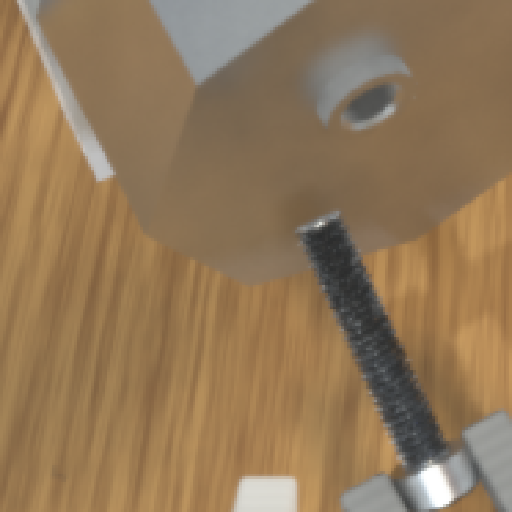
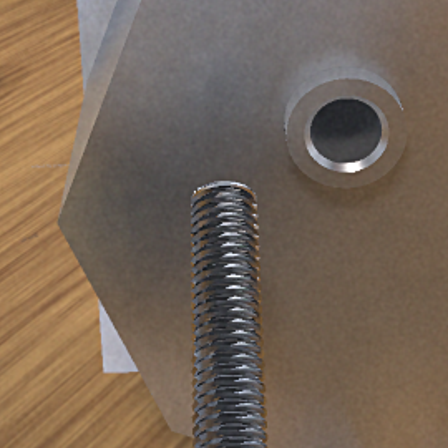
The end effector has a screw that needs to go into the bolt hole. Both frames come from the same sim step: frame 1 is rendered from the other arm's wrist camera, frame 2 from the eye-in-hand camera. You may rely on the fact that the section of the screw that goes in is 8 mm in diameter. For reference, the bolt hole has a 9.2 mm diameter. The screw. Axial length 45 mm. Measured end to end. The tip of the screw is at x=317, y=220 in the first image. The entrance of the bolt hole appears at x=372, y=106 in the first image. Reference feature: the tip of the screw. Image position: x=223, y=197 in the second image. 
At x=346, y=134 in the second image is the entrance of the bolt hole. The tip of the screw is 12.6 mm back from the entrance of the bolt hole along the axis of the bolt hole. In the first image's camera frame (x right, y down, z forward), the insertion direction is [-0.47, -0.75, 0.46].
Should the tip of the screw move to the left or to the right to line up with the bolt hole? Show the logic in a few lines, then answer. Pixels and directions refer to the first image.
Leading end at x=317, y=220, bolt hole at x=372, y=106
Gap along the axis ≈ 12.6 mm
Pushed straight in, it lands at x=279, y=156
Its miss has a component of 104.6 px to the left
Scale that way ≈ 6.6 px/mm
Offset = 104.6 / 6.6 = 15.8 mm
So: Right
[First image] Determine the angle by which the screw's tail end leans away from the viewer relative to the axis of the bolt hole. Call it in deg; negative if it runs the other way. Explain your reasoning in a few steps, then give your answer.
If it were straight, the screw would be seen about 64° from end-on
It's seen about 94° from end-on
Its tail end leans 94 - 64 = 30° away from the viewer, so its leading end points toward the viewer
So: 30
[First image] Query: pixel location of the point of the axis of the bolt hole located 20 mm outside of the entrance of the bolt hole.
x=436, y=208
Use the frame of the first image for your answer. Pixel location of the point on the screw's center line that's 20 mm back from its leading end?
x=373, y=343
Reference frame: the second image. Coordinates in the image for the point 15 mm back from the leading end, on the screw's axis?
x=226, y=315
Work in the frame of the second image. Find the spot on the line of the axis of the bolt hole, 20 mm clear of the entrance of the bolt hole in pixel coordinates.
x=365, y=212
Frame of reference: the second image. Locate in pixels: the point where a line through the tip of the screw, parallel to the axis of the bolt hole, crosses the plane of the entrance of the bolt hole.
x=222, y=149
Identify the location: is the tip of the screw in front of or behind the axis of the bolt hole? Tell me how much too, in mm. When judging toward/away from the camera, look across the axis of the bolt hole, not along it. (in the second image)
0.0 mm
